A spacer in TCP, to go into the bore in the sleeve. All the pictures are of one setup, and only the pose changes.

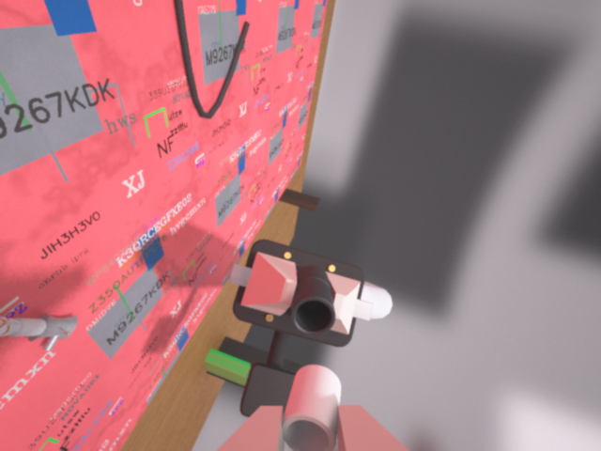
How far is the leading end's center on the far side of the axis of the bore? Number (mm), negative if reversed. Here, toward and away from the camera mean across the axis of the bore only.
-5.7
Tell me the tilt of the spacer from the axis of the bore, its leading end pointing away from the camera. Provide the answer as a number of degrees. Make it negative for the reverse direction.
0
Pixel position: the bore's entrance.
(313,317)
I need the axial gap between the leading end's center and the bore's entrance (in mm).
44.8 mm

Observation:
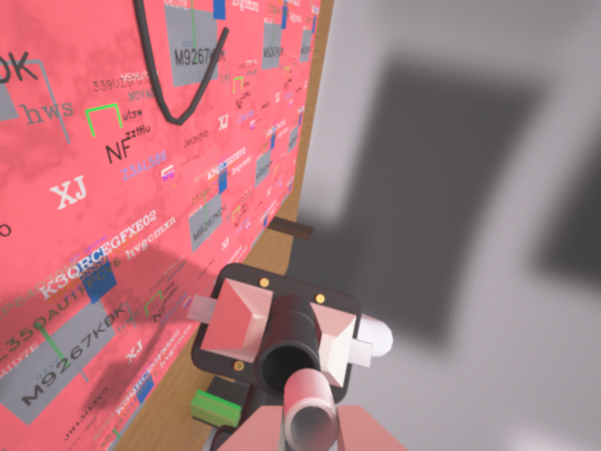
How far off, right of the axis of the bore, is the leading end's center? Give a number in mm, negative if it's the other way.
6.3
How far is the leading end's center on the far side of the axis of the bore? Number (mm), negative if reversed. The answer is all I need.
4.7
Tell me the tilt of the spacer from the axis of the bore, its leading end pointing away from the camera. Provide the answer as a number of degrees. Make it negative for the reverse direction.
12
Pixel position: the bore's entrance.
(287,371)
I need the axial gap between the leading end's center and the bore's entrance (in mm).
3.2 mm

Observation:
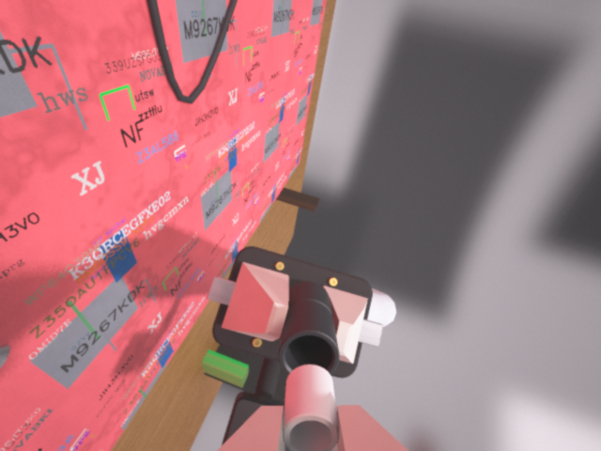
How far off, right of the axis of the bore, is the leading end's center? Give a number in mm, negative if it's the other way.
0.0
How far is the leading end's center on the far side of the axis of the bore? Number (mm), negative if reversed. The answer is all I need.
0.0
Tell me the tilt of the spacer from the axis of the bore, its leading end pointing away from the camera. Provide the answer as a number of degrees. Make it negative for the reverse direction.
0
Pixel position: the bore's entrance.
(308,357)
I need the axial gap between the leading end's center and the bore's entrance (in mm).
11.4 mm

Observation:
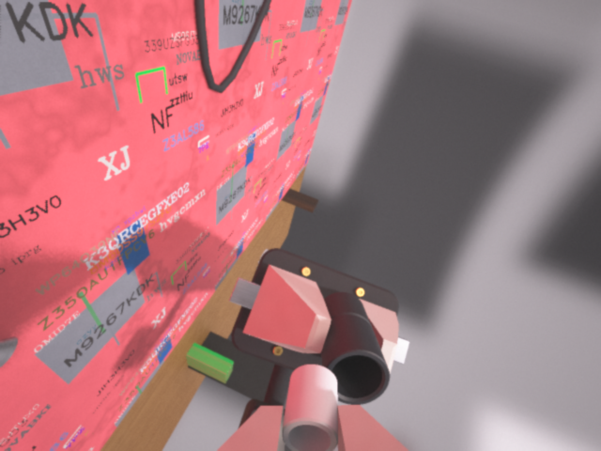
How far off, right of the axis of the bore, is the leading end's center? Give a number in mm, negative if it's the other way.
-13.7
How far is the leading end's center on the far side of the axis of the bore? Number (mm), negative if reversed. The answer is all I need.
-4.3
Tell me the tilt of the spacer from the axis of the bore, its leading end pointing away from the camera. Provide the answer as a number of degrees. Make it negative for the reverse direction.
-5
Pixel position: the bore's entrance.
(356,379)
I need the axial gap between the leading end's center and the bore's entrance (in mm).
3.8 mm

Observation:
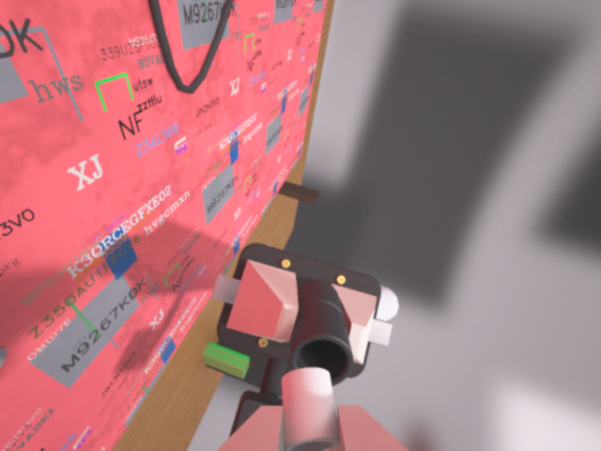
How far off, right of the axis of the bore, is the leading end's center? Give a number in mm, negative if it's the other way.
-5.1
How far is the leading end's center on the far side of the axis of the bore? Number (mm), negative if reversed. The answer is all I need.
-2.9
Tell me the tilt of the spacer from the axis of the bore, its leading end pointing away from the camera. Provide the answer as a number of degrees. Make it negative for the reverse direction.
-25
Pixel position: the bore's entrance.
(321,363)
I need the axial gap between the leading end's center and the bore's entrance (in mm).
8.8 mm

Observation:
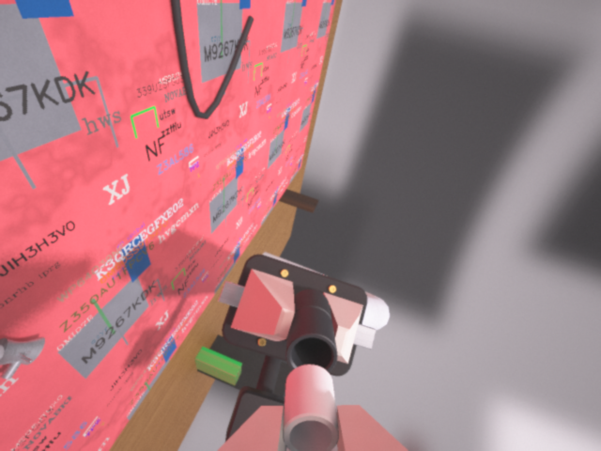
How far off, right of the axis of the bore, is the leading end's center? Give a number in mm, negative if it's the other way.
-1.2
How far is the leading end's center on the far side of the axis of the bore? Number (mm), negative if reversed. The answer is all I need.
-11.8
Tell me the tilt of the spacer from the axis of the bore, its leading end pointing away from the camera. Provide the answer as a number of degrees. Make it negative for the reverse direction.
0
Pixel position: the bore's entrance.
(311,356)
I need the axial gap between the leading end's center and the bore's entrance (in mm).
25.8 mm
